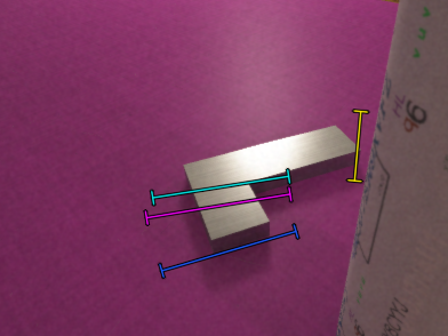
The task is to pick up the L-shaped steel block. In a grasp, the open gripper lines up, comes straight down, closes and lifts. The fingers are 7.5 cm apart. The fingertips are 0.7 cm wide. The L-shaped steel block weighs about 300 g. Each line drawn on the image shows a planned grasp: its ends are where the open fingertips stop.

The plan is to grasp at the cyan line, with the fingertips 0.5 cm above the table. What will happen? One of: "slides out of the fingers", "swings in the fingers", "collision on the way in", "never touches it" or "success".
collision on the way in
